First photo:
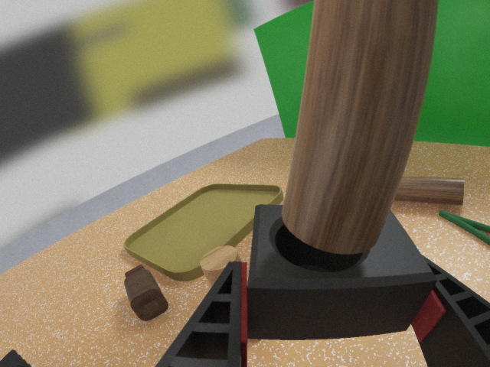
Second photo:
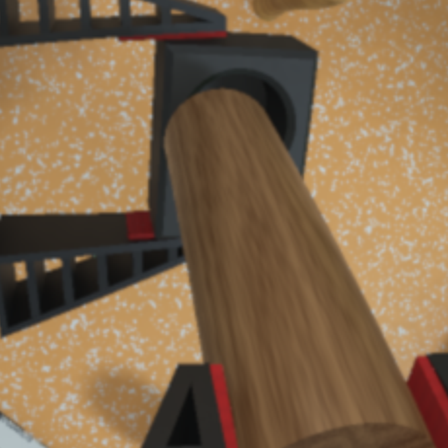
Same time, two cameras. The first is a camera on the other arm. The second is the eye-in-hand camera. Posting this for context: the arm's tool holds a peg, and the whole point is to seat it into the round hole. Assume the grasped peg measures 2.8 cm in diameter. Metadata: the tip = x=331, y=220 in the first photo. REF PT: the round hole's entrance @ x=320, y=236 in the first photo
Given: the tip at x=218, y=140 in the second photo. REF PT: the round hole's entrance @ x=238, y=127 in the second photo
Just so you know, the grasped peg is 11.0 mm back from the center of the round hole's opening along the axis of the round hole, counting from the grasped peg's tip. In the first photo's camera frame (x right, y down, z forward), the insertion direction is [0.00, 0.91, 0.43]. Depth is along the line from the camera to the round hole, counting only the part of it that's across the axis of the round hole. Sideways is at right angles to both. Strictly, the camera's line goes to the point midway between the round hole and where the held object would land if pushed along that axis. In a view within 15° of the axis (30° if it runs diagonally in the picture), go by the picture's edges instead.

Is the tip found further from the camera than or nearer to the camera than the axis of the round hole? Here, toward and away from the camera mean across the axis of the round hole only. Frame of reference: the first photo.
Nearer
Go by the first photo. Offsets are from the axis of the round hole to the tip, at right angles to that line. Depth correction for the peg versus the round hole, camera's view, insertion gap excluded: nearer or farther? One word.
farther
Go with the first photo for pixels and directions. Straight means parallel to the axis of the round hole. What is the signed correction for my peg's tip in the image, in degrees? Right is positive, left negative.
6°
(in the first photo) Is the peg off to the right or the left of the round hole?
It's off to the right.
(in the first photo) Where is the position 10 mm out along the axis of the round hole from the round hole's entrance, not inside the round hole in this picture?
x=325, y=209
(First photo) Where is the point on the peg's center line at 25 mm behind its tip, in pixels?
x=355, y=133
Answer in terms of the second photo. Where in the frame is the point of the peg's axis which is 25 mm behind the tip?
x=235, y=185
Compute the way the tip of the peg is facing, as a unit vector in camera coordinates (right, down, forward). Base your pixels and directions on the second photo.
[0.01, -0.48, 0.88]
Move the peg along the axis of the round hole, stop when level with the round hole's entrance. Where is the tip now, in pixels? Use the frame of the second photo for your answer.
x=211, y=127
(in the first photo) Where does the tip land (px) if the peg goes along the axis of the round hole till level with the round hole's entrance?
x=325, y=251
